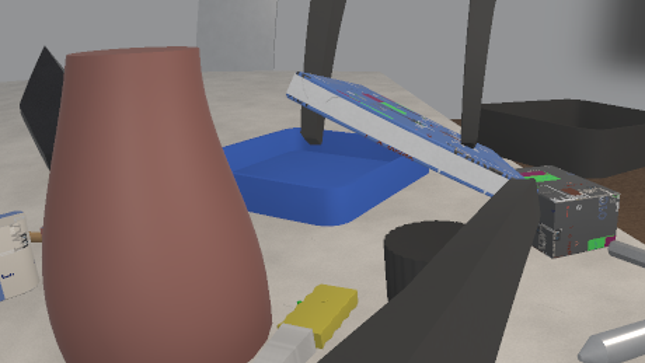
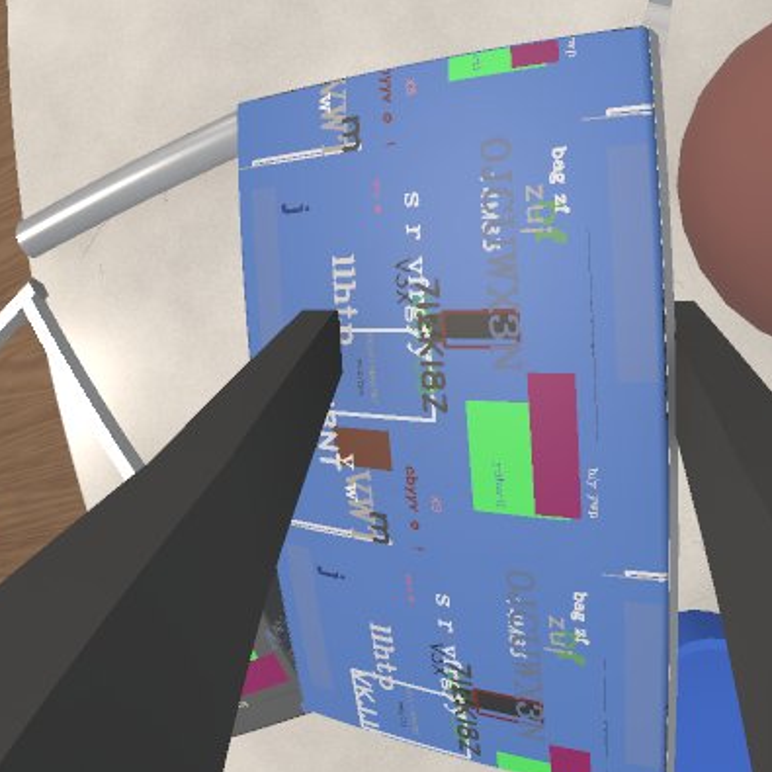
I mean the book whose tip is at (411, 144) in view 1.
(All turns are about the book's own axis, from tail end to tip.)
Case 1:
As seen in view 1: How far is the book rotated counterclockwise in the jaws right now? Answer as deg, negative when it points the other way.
-24
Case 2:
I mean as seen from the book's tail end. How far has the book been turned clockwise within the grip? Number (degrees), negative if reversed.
-24
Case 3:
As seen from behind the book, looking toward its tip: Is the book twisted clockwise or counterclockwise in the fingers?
counterclockwise
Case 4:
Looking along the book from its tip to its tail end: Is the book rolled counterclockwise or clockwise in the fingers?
clockwise
